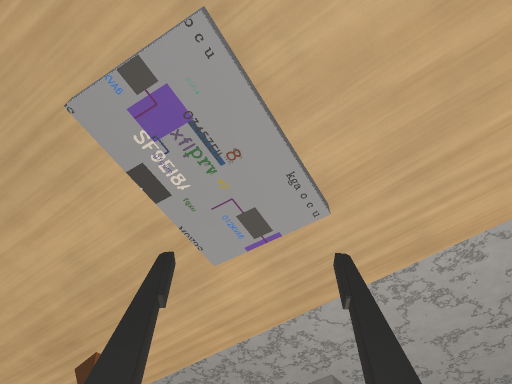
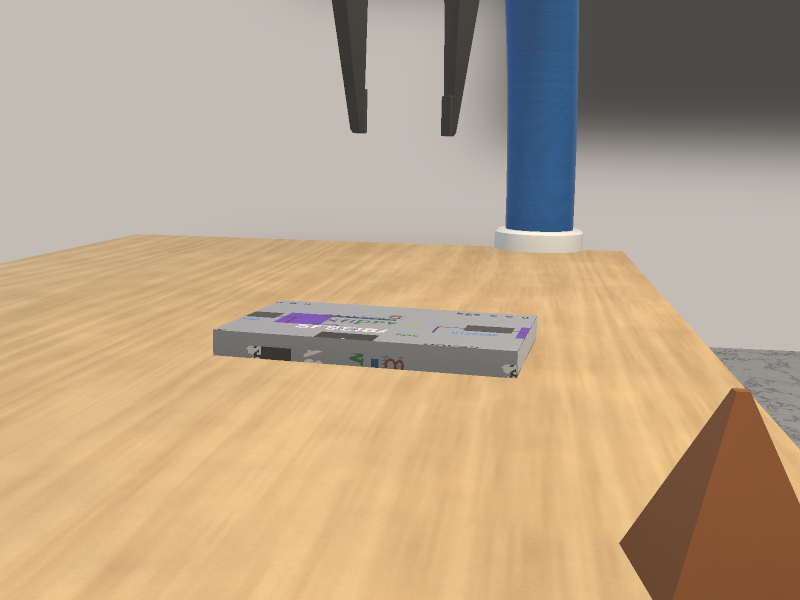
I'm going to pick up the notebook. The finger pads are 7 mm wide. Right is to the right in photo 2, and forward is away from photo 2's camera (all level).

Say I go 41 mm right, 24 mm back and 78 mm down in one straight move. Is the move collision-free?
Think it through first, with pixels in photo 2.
Path of the gripper's tip: [405, 134] to [482, 291]
Height above the table: 107 mm to 28 mm
Nothing is in the way.
Answer: Yes.
